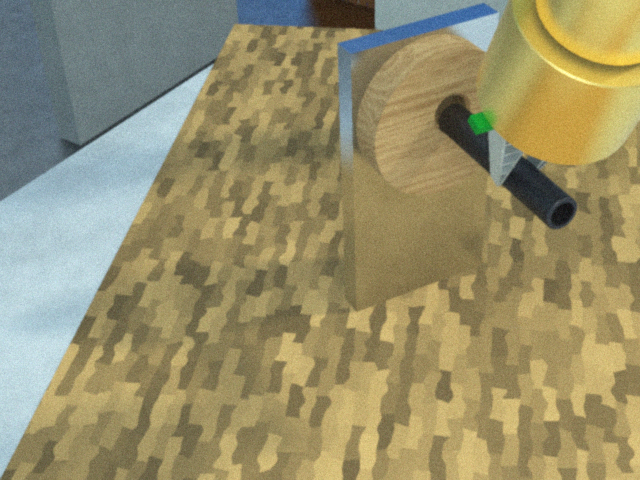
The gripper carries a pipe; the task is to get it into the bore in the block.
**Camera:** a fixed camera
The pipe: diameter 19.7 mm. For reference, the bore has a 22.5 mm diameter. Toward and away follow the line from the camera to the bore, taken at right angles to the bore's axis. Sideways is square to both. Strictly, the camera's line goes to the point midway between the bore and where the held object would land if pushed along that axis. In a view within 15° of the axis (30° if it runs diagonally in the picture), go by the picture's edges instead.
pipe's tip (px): (452, 118)
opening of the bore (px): (452, 113)
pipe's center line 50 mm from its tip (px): (497, 157)
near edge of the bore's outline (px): (441, 104)
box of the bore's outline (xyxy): [436, 96, 467, 129]
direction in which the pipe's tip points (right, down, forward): [-0.43, -0.54, 0.73]
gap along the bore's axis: 4.0 mm
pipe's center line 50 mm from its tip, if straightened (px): (500, 156)
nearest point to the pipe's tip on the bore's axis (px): (456, 116)
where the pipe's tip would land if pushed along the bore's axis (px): (448, 115)
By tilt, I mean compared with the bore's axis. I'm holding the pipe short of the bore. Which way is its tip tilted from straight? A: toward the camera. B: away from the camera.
B
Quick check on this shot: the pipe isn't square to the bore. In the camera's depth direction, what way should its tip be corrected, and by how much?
Toward the camera, 2°
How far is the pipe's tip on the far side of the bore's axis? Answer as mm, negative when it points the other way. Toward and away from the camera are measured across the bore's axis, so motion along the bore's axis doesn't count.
-1.2
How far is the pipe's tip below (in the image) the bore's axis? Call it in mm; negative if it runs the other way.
2.3
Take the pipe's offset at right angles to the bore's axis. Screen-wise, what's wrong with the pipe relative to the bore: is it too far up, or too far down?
It's too far down on the screen.
